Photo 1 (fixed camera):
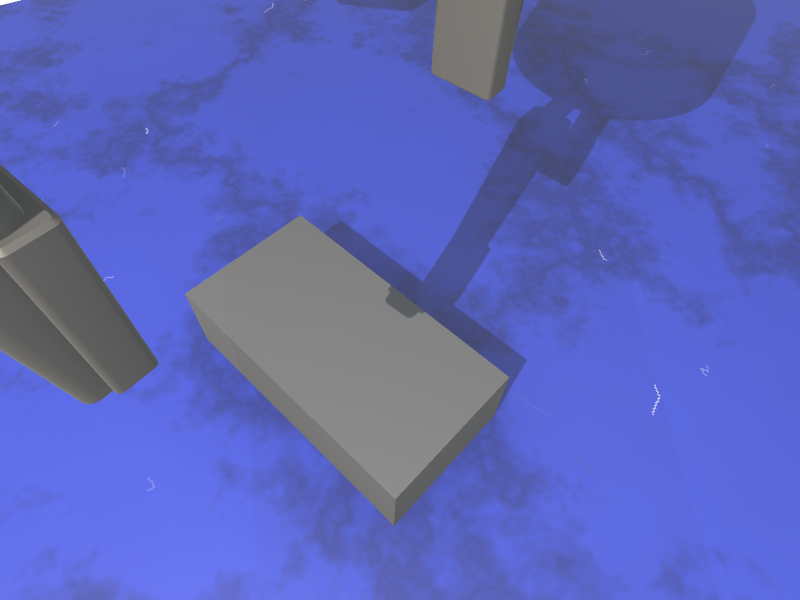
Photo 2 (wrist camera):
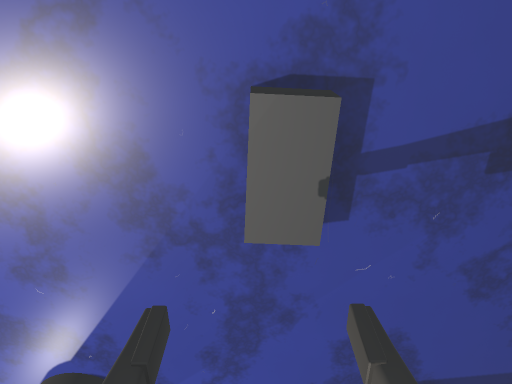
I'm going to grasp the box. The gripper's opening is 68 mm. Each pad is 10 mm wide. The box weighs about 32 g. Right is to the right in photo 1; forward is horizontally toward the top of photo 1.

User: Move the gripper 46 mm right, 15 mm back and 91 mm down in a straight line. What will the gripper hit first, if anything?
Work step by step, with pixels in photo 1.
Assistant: Path of the gripper's tip: (323, 188) to (521, 480)
Height above the table: 115 mm to 25 mm
Nothing is in the way.
Answer: Nothing
